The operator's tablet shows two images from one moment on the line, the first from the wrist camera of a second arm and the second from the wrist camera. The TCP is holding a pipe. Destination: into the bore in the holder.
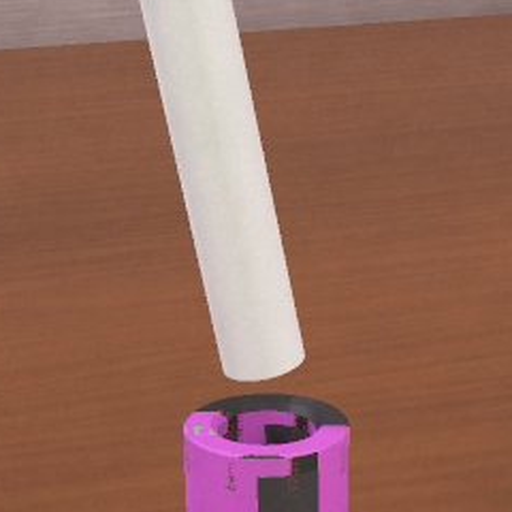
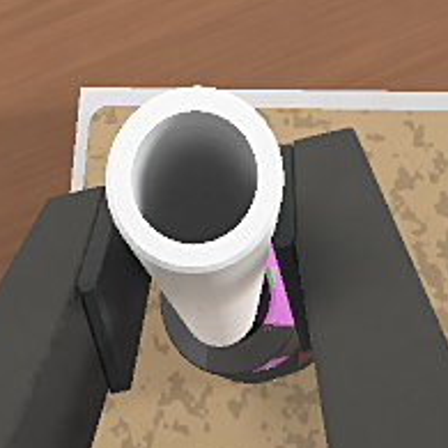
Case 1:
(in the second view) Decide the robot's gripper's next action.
Tilt the pipe's back end 10° to the left and 3° toward the bottom of the picture, pivoting on its leading end. Shift the pipe 1.5 mm toward the top of the picture. Then guide it straight in.
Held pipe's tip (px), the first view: [264, 362]
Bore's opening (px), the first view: [266, 423]
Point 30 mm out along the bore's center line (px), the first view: [263, 224]
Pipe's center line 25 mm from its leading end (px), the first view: [229, 201]
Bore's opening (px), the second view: [228, 296]
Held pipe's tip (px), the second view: [219, 305]
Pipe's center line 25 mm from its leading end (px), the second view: [217, 292]
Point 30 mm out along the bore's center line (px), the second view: [189, 292]
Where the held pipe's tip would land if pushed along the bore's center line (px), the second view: [229, 305]
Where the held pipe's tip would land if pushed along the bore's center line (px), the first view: [264, 419]
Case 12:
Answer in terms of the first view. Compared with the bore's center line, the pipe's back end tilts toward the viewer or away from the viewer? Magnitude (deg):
3° toward
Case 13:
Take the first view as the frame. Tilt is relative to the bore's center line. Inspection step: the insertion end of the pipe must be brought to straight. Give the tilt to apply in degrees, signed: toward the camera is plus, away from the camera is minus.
3°
